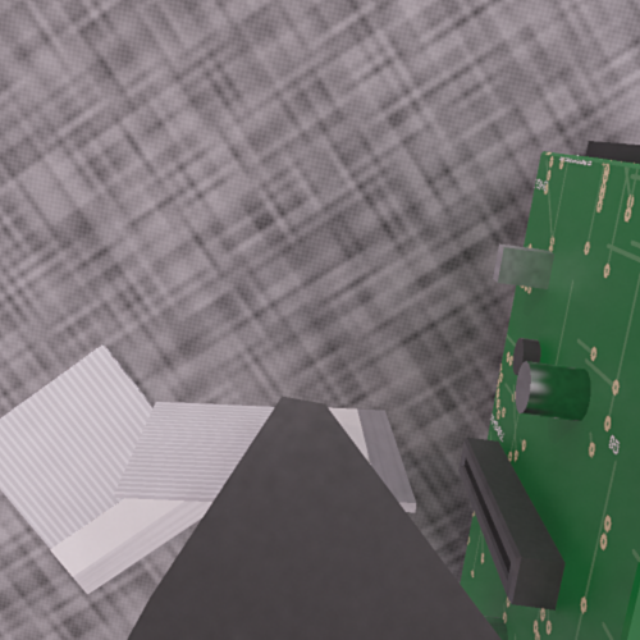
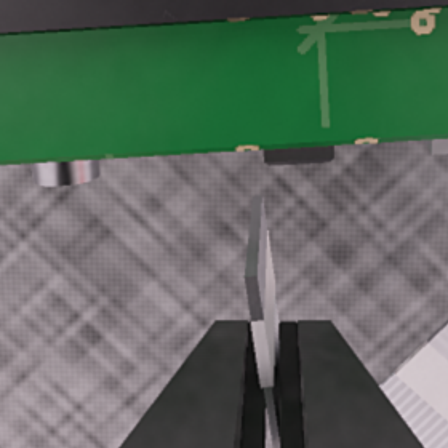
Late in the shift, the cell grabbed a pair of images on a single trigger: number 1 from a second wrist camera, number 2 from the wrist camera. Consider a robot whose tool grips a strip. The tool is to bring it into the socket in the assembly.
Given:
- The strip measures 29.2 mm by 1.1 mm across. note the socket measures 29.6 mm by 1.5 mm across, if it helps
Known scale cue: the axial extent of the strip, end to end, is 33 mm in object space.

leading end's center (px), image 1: (398, 454)
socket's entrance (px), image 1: (482, 507)
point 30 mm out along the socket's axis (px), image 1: (243, 475)
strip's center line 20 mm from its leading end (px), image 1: (238, 447)
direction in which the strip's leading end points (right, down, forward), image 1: [1.00, 0.05, 0.02]
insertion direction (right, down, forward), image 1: [0.99, 0.13, -0.01]
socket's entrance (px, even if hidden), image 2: (295, 121)
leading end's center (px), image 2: (254, 230)
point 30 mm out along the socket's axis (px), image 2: (312, 414)
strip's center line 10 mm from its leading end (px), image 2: (268, 326)
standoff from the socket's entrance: 11.1 mm
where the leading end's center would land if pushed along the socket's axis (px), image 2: (246, 119)
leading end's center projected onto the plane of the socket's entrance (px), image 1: (485, 466)
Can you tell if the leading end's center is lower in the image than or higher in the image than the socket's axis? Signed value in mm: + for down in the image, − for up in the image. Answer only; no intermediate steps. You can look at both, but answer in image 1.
-5.1
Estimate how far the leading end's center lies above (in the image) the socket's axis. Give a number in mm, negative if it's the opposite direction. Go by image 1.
5.1
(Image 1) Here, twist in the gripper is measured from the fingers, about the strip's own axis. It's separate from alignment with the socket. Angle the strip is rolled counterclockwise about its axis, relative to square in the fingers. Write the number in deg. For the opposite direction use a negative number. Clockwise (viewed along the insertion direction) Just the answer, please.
0
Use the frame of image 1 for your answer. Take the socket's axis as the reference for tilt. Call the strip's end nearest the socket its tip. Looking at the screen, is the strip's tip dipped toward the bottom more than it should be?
No
